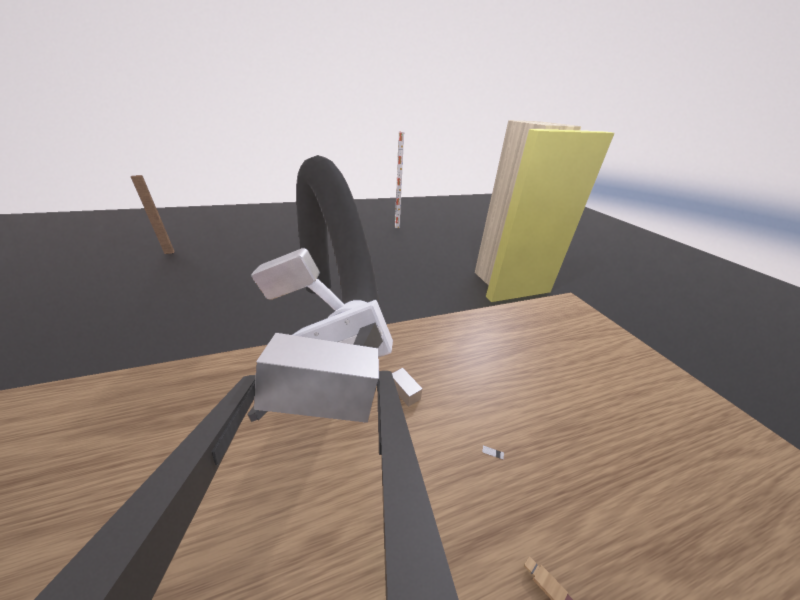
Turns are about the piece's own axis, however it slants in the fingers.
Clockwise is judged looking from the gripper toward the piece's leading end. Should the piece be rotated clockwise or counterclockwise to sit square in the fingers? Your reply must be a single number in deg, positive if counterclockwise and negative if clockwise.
12

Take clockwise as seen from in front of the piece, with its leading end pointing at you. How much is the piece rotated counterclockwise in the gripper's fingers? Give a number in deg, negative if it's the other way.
12

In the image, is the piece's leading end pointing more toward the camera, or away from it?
away
